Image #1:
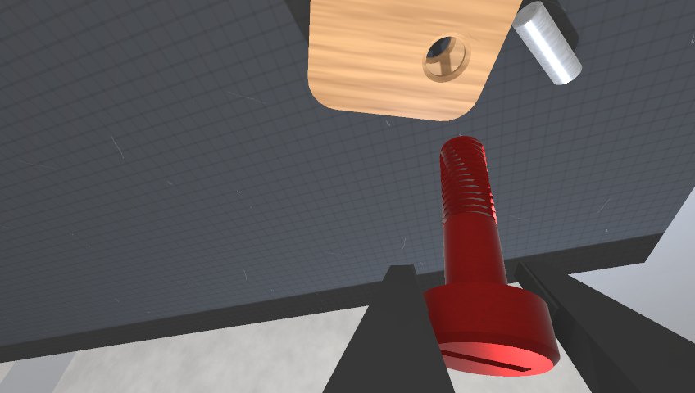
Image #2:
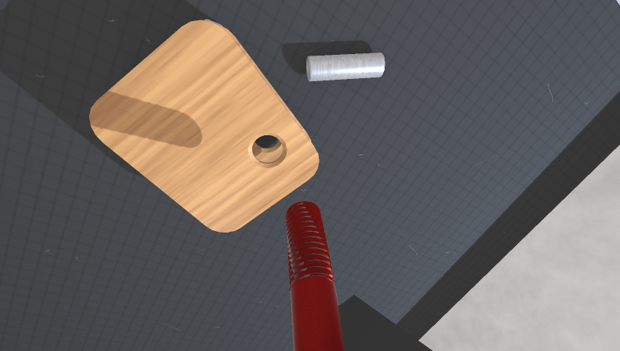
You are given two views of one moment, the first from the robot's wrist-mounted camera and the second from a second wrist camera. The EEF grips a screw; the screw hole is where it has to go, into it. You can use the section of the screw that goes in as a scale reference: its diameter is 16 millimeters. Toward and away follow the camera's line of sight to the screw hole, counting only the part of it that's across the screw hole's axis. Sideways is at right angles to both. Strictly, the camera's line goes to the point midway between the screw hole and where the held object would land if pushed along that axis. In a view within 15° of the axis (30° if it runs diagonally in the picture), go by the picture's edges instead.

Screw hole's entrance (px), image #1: (446, 58)
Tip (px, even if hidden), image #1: (461, 151)
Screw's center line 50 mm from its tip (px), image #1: (473, 271)
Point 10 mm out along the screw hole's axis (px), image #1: (452, 67)
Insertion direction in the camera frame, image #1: [-0.01, -0.69, 0.72]
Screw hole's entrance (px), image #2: (267, 150)
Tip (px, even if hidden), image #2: (303, 212)
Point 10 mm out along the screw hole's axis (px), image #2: (268, 157)
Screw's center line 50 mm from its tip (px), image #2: (318, 333)
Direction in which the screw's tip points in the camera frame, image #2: [-0.11, -0.62, 0.77]
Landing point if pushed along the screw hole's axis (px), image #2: (292, 173)
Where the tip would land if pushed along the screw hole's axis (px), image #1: (436, 102)
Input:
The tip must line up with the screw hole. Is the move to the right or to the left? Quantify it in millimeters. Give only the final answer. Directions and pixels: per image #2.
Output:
Left, 11 mm
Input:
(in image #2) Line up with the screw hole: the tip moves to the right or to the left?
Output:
Left
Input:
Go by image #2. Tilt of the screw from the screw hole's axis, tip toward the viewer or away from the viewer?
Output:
Toward
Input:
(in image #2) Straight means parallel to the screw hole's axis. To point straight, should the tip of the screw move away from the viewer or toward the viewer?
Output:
away
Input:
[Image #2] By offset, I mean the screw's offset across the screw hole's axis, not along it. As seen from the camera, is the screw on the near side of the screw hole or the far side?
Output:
far
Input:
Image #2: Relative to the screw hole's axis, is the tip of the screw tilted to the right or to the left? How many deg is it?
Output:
Right, 4.6°
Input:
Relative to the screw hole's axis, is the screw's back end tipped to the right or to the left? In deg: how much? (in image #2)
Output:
Left, 4.6°
